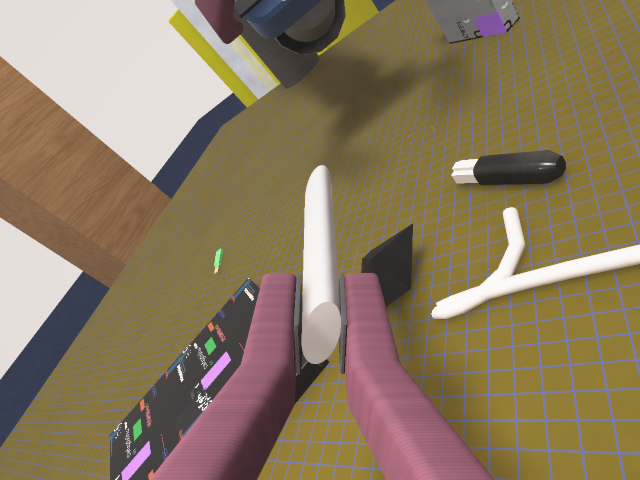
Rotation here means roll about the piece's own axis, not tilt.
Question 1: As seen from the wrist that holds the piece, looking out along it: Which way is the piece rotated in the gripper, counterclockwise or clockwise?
Clockwise
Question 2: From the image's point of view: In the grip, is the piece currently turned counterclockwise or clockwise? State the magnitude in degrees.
Clockwise, 8°
